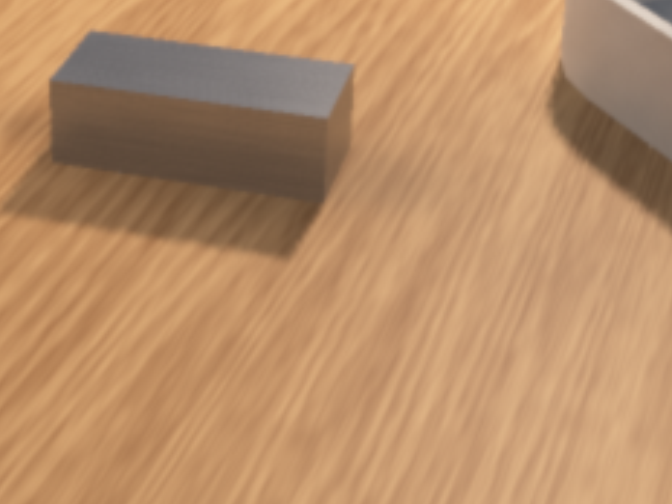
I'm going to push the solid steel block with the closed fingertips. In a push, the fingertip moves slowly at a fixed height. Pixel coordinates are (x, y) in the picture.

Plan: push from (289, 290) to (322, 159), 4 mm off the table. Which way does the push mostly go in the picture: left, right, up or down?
up

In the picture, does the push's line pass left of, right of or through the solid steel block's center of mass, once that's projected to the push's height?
Right of it

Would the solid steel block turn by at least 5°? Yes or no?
Yes
